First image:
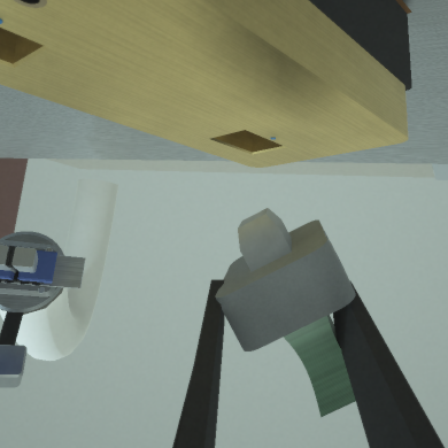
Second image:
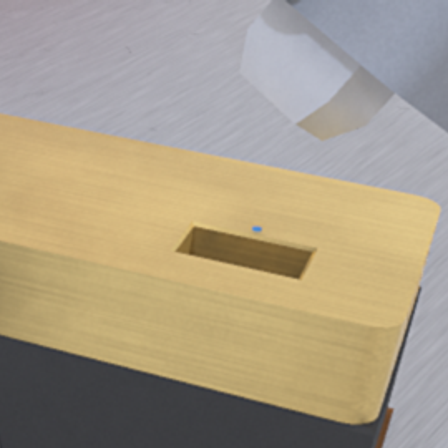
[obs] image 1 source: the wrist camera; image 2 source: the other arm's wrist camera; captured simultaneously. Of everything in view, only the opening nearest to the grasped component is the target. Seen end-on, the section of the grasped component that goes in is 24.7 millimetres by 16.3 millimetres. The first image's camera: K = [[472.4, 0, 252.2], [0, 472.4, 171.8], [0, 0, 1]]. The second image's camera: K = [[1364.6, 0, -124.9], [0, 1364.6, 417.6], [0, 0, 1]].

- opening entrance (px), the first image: (248, 143)
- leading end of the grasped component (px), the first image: (253, 217)
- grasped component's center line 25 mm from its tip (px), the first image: (283, 275)
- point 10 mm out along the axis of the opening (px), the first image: (248, 167)
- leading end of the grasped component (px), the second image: (280, 106)
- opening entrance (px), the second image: (244, 249)
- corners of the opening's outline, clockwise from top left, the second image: (194, 222), (314, 248), (298, 278), (174, 250)
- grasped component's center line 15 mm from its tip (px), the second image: (335, 44)
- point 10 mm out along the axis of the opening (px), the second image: (253, 203)
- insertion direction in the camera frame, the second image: [-0.05, 0.86, 0.51]
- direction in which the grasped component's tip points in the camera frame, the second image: [-0.58, 0.70, 0.41]
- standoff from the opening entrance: 29.8 mm
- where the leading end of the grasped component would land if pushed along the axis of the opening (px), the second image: (251, 246)
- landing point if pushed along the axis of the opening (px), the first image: (254, 142)

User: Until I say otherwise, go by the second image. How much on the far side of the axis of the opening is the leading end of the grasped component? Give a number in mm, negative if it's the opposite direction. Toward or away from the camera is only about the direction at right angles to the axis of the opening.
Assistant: 2.2

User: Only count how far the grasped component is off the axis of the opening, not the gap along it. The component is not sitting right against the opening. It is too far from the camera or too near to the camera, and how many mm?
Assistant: Too far from the camera, by 2.2 mm.

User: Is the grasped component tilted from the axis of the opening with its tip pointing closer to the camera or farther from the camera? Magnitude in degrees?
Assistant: 11 deg closer

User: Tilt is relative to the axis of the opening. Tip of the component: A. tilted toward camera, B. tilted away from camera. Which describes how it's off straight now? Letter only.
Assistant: A

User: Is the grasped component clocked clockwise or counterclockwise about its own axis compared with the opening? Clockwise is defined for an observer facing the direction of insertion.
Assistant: clockwise

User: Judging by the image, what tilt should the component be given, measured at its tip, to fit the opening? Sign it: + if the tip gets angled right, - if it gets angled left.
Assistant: 30°

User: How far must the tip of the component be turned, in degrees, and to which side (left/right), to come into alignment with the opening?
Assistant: 30 degrees, right

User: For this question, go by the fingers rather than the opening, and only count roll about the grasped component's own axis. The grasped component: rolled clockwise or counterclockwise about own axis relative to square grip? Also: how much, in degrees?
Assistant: 6 deg counterclockwise

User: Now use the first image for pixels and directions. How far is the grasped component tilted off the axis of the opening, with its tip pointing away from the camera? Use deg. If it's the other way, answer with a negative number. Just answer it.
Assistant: -15

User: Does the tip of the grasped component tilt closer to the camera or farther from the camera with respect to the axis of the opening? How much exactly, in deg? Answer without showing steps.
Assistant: 15 deg closer
